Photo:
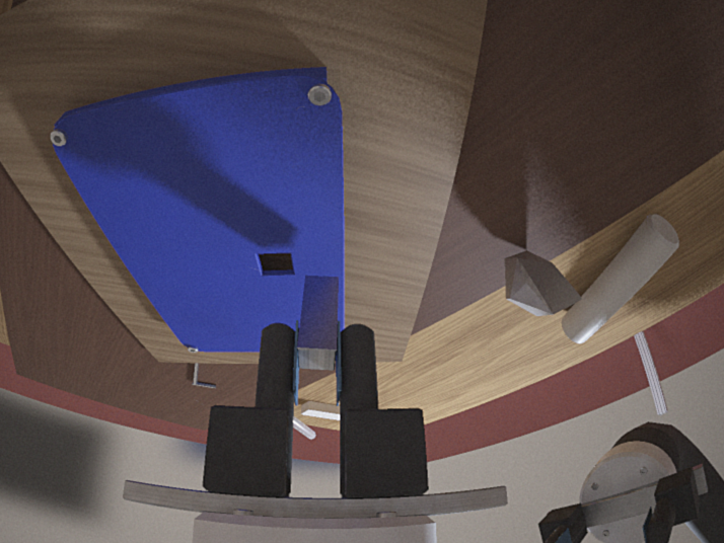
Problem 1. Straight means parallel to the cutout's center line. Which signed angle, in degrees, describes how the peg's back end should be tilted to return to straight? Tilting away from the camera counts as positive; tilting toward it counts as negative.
+8°

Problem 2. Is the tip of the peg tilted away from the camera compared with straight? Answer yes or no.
yes

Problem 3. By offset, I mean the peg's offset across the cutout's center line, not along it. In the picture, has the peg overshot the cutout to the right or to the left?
It has overshot to the right.

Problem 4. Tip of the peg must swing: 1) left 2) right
1
